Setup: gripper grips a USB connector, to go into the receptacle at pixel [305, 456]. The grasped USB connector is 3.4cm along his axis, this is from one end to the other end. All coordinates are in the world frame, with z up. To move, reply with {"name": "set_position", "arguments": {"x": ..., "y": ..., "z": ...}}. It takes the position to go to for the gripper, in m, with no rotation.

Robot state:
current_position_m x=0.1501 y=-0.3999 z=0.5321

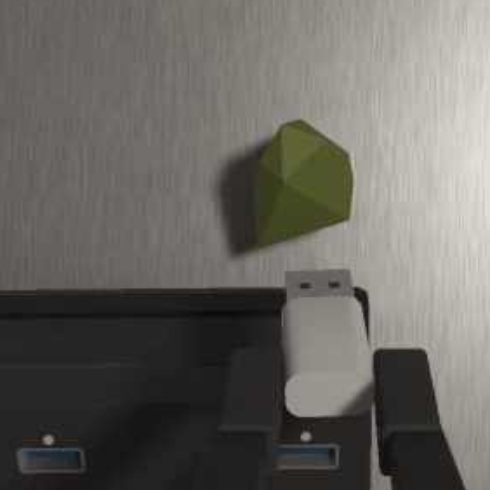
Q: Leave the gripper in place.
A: {"name": "set_position", "arguments": {"x": 0.1501, "y": -0.3999, "z": 0.5321}}
